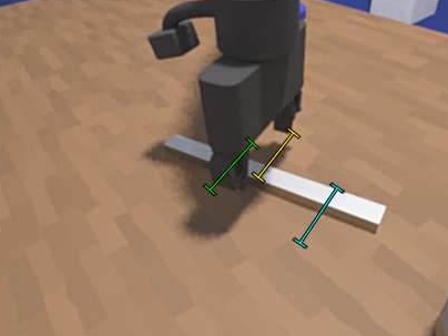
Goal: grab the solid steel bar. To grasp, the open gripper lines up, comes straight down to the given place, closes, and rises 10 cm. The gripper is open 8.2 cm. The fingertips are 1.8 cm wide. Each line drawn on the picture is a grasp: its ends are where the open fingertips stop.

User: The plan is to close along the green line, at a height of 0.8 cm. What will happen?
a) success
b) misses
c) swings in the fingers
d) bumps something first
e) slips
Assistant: a
